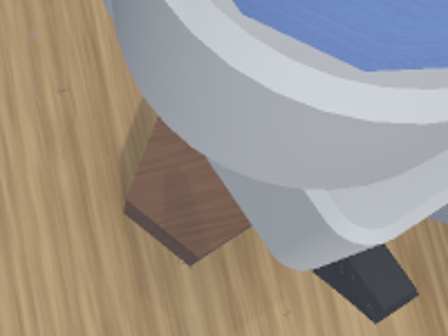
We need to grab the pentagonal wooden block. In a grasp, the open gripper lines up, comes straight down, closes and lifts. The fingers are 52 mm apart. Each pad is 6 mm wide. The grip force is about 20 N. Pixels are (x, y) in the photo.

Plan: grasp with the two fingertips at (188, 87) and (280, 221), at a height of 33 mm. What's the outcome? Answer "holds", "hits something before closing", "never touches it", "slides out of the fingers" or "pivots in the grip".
never touches it
